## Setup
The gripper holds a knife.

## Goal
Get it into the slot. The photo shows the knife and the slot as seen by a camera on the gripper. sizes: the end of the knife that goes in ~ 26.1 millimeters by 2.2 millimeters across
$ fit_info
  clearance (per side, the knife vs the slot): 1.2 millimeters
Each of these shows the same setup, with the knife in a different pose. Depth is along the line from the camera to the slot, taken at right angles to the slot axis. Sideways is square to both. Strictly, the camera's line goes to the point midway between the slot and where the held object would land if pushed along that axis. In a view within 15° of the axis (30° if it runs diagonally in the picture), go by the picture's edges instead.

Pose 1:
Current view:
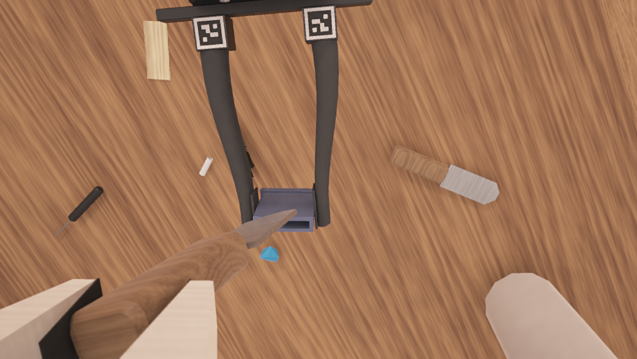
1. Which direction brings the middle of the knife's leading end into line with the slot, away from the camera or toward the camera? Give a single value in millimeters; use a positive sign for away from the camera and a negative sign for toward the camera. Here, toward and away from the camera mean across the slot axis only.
16.2

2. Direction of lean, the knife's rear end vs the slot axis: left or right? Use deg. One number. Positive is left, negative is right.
14

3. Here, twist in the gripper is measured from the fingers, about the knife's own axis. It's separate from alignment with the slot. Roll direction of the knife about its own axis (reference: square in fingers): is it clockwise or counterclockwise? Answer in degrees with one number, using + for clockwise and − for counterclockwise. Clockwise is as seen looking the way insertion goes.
-18

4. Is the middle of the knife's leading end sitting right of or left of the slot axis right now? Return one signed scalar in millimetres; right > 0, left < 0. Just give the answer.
-4.8

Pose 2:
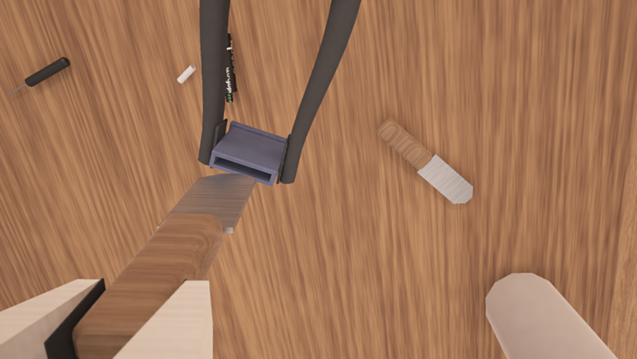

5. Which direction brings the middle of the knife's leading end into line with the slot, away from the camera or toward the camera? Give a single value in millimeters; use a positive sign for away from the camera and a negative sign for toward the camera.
-2.2

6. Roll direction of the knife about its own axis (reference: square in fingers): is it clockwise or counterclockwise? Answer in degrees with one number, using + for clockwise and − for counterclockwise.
0

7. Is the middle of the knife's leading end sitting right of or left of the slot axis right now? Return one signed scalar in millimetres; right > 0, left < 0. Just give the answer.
-3.3

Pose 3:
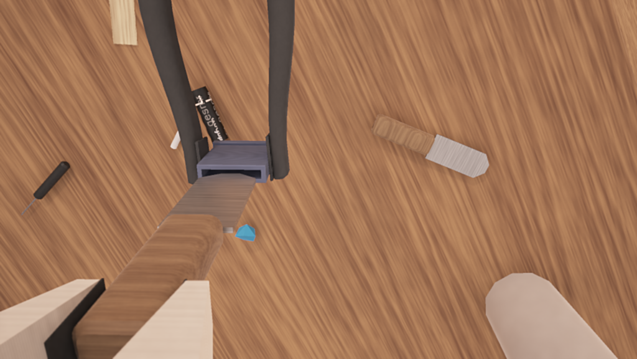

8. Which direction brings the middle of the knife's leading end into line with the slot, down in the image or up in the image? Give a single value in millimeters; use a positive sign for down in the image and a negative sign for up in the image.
0.0

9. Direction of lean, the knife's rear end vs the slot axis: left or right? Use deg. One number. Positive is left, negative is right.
0

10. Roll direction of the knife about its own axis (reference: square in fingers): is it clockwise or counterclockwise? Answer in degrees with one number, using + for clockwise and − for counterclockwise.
0

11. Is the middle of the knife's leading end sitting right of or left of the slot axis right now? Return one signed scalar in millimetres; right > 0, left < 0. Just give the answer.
0.0

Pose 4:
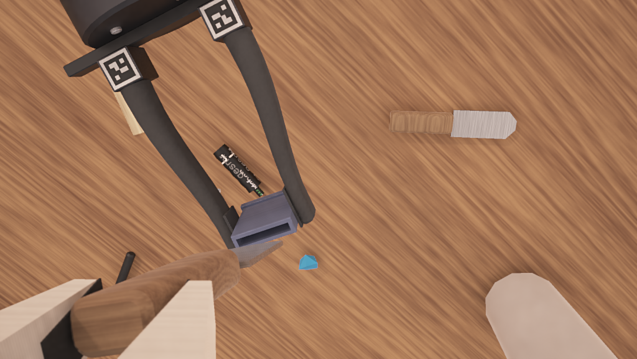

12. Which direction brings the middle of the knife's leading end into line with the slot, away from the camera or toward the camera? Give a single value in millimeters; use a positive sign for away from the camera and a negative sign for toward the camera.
-0.1

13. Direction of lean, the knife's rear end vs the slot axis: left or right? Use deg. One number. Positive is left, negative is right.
13

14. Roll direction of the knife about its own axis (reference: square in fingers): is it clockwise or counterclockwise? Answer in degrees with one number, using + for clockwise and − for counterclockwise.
-11

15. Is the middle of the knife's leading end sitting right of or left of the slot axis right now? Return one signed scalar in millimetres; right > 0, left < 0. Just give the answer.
0.1

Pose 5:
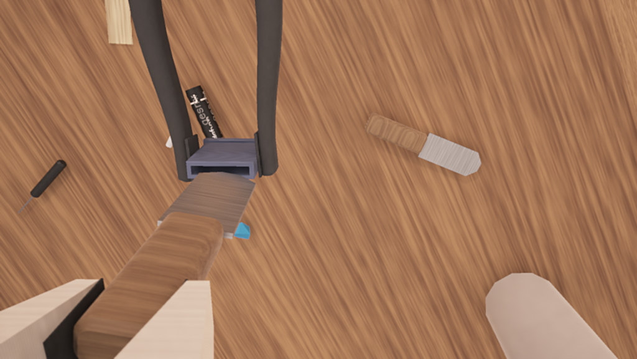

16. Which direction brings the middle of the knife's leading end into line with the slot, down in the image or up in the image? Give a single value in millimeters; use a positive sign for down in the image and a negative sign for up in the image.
-0.4

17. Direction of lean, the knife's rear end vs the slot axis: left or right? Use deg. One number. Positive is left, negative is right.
0

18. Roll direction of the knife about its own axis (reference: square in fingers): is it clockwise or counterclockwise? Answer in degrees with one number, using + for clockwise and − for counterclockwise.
10

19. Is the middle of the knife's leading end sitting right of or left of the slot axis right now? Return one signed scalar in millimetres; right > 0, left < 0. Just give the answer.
6.3

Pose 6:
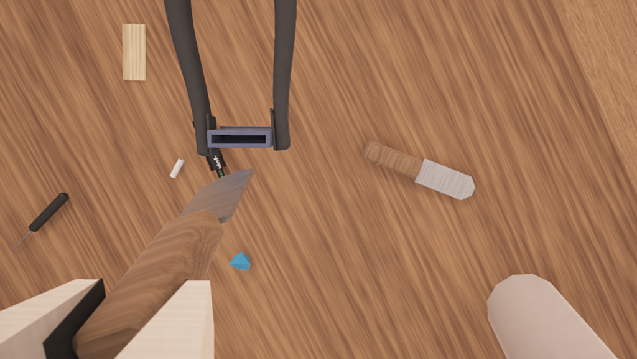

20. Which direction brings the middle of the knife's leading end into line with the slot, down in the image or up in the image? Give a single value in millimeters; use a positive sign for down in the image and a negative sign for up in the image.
-15.6

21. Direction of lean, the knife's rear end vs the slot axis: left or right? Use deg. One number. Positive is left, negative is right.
1

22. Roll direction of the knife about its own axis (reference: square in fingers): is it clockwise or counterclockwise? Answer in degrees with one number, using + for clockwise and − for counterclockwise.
-22

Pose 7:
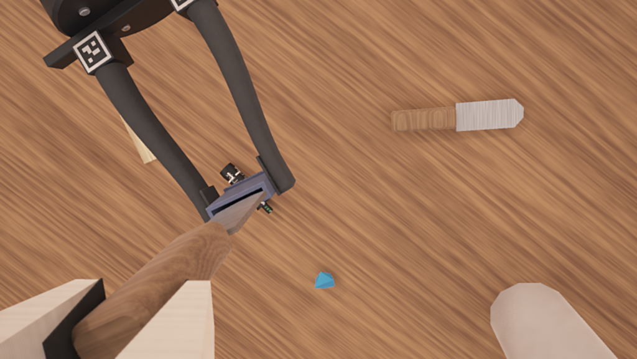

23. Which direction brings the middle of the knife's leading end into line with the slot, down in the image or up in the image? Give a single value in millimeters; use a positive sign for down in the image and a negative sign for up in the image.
2.4

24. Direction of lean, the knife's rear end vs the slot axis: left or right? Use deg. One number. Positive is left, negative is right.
0

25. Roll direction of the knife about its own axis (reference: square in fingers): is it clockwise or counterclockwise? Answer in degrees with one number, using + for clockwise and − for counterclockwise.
-27

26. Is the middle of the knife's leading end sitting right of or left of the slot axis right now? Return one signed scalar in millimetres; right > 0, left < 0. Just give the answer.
4.3

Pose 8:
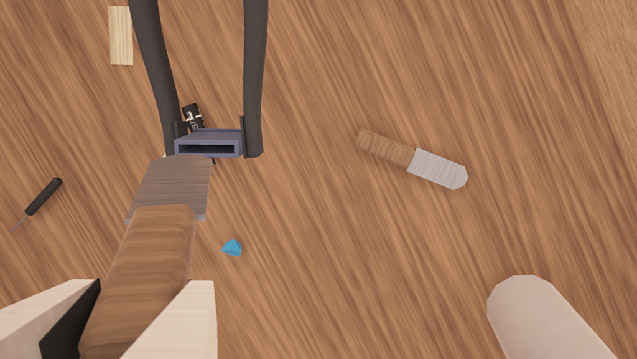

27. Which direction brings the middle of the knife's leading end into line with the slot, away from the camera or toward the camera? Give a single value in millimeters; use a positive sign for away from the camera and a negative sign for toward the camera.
-4.5

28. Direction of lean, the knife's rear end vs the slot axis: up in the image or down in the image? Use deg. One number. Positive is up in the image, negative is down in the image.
-16

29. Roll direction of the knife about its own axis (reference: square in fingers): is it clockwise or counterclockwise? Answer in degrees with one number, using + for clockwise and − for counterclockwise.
2

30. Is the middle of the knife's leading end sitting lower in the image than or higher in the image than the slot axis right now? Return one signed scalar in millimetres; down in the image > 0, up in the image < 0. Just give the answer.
-2.5
